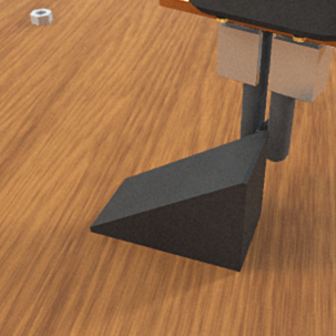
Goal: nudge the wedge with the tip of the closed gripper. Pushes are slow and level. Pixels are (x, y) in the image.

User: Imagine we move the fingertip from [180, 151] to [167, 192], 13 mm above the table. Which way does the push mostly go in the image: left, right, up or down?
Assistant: down

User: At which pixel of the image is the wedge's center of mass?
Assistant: [198, 201]

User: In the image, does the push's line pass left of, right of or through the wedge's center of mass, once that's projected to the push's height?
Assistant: Left of it

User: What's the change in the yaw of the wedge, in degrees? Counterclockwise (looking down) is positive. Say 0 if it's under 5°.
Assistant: 25
